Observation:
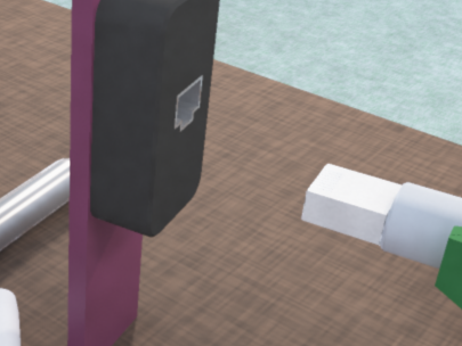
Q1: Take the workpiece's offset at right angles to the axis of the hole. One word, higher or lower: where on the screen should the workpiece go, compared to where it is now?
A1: higher

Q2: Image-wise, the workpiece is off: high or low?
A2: Low

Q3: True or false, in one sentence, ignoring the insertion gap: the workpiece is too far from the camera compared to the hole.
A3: False, it is not too far from the camera.

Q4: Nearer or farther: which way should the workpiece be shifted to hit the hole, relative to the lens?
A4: Farther
